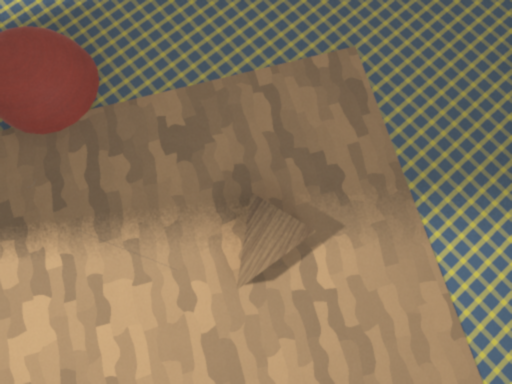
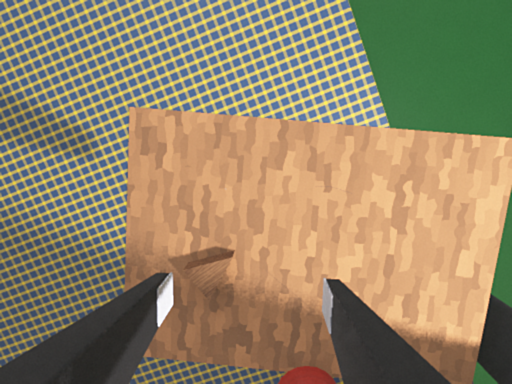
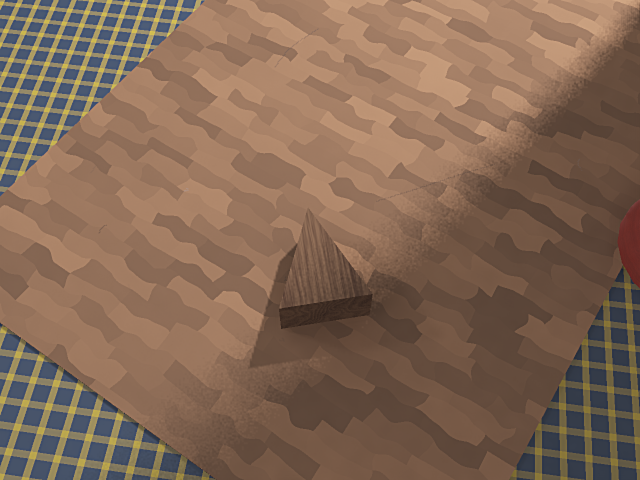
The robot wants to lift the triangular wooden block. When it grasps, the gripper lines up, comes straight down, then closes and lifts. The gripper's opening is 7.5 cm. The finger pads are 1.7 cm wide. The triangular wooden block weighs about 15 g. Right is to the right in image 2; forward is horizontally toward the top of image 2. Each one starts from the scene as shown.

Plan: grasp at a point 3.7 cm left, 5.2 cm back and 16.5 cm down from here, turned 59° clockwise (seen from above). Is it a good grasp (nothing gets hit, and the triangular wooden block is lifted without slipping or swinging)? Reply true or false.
false

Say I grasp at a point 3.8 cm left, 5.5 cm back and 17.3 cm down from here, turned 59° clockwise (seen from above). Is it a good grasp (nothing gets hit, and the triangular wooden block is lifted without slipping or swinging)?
Yes

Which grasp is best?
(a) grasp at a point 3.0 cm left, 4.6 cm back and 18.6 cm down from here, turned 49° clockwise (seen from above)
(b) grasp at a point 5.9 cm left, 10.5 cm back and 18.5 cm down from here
(a)

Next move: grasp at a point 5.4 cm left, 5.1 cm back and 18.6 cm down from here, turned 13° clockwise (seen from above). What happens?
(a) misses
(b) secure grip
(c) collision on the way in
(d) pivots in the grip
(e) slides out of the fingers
b

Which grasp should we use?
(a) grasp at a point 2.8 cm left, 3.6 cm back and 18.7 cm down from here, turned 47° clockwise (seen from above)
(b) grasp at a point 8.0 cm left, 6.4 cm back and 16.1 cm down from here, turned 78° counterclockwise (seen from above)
(a)

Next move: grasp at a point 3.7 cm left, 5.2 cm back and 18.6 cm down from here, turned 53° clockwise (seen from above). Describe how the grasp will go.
It's held firmly, and lifts cleanly.

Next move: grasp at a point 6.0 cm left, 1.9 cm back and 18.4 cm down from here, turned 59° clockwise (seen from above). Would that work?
No

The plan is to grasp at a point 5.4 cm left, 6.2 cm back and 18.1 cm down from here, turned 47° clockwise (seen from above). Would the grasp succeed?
Yes.
